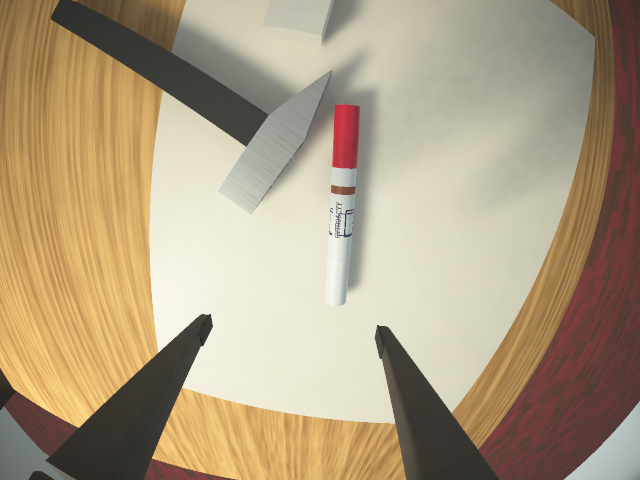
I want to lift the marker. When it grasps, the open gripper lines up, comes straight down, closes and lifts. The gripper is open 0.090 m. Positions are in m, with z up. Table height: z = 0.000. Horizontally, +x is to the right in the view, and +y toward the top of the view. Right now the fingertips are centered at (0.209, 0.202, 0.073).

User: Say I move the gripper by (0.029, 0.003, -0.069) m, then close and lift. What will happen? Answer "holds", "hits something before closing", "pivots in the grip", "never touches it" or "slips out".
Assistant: holds

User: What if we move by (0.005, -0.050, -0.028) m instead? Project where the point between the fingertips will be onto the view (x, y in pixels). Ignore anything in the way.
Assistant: (307, 358)

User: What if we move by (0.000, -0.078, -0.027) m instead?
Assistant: (300, 384)

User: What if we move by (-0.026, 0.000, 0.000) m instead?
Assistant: (245, 326)
